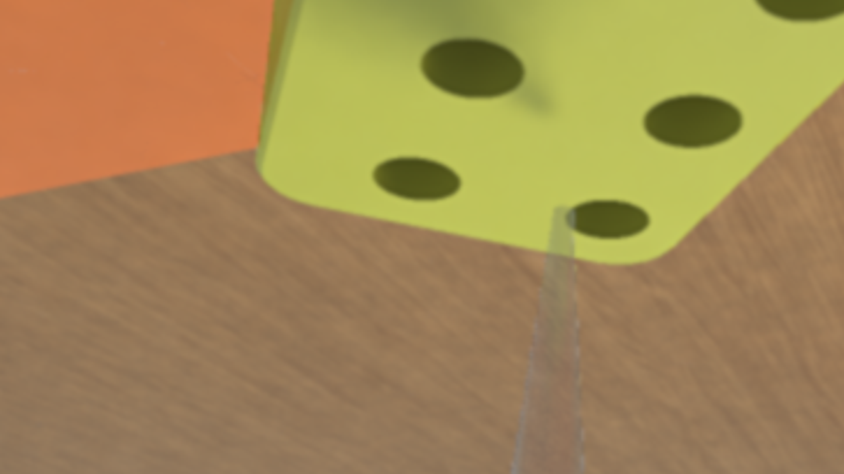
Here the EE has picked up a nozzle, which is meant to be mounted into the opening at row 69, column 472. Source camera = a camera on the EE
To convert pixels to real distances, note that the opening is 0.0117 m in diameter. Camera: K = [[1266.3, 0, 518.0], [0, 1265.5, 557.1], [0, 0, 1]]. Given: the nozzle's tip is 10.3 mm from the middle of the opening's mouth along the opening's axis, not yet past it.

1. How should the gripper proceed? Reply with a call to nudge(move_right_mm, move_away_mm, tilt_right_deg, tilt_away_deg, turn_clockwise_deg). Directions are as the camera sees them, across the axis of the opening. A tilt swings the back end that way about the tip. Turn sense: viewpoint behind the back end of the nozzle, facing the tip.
nudge(-11.4, -11.3, 0, 0, 0)
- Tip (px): [563, 209]
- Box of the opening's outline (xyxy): [420, 37, 524, 99]
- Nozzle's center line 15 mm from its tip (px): [556, 328]
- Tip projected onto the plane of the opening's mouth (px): [567, 131]
